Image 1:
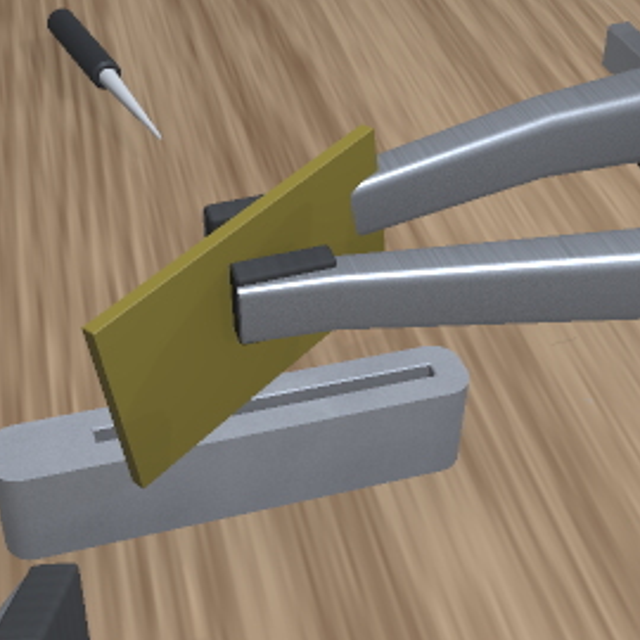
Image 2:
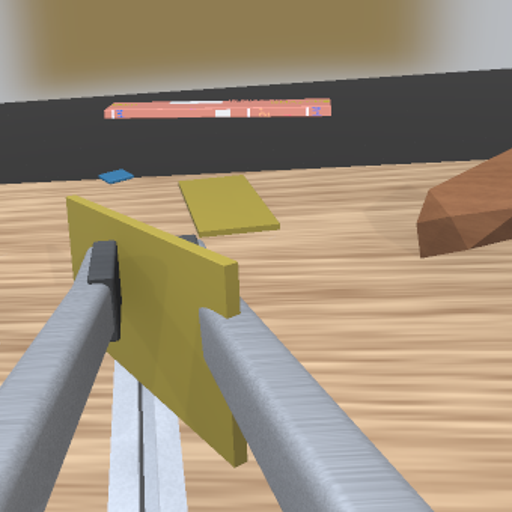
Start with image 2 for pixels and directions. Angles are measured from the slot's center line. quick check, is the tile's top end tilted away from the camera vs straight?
yes
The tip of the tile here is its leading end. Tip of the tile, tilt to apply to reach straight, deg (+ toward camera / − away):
-8°
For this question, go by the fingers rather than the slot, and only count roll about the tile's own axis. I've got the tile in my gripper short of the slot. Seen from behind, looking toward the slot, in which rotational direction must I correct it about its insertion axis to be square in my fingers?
Clockwise
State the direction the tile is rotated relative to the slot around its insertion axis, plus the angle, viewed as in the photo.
counterclockwise, 30°
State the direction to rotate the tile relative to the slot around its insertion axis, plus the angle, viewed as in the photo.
clockwise, 30°
